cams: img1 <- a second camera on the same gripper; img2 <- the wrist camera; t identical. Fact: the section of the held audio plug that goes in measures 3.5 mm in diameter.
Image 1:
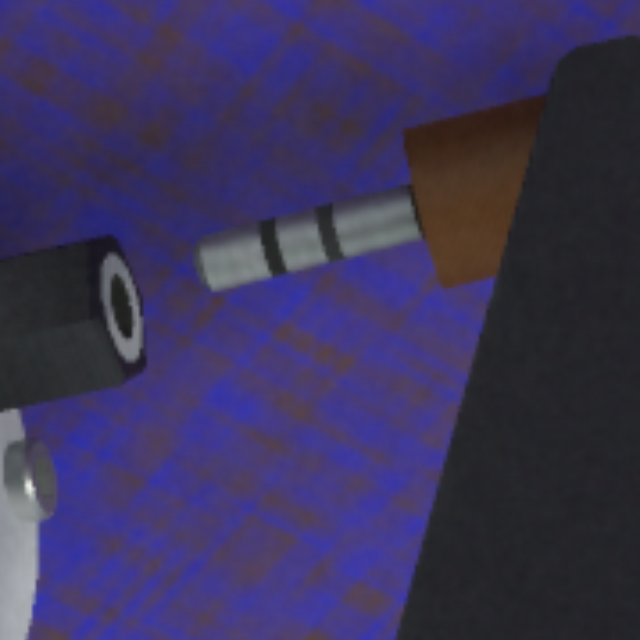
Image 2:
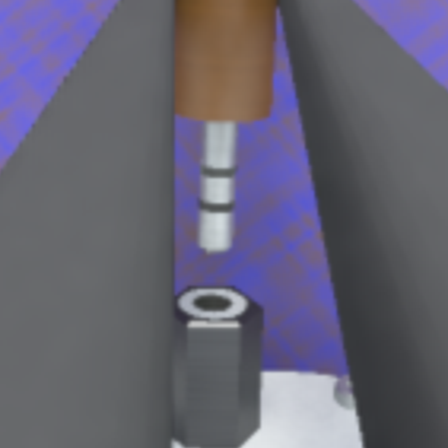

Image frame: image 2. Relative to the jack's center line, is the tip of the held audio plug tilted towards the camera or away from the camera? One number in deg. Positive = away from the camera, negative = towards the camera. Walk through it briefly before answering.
If it were straight, the held audio plug would be seen about 66° from end-on
It's seen about 72° from end-on
Its tail end leans 72 - 66 = 6° away from the camera, so its tip points towards the camera
Answer: -6

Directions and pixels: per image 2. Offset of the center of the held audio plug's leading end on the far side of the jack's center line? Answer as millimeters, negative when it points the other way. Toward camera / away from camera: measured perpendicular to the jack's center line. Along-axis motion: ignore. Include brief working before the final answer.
Image 2: tip at (214, 249), jack at (212, 303)
Image 1: tip at (199, 266), jack at (121, 307)
Let g be the gap along the axis, d the offset away from image 2's camera, and s the offset to the right in image 2
s ≈ 0.1 mm
In image 2 it looks 5.2 mm out along the axis: 0.9 g + 0.43 d = 5.2
In image 1 it looks -1.4 mm across the axis (down is positive): -0.53 d + 0.85 s = -1.4
Solving: g = 4.4 mm, d = 2.8 mm
Answer: 2.8

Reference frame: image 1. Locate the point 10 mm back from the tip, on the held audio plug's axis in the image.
(360, 225)

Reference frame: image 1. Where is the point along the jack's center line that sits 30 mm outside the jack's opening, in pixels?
(611, 198)

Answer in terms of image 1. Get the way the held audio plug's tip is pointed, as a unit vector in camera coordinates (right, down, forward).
[-0.97, 0.25, -0.03]

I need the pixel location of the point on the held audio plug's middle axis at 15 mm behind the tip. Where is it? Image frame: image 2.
(221, 101)

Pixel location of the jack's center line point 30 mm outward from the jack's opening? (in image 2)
(218, 7)

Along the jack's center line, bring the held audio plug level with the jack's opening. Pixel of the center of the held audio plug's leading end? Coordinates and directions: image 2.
(213, 291)

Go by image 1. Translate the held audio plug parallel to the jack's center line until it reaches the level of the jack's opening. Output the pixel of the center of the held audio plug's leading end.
(128, 282)

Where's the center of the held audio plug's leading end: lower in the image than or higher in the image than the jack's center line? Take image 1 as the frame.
higher
